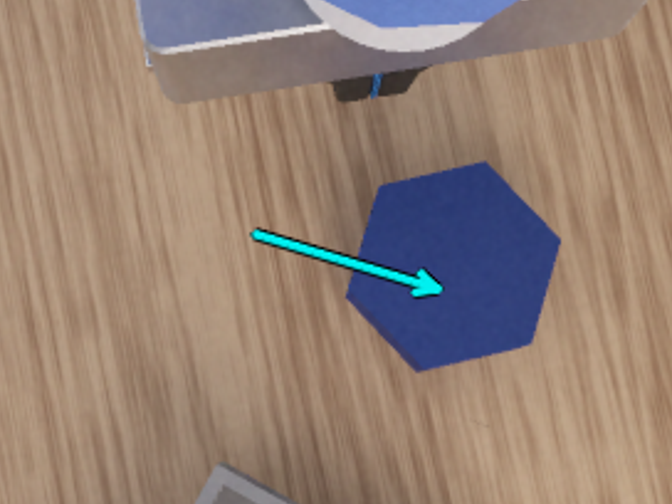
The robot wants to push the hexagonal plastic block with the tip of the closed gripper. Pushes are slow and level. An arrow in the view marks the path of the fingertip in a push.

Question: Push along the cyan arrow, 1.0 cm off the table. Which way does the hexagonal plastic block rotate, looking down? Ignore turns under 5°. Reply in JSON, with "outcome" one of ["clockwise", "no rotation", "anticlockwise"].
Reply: {"outcome": "anticlockwise"}
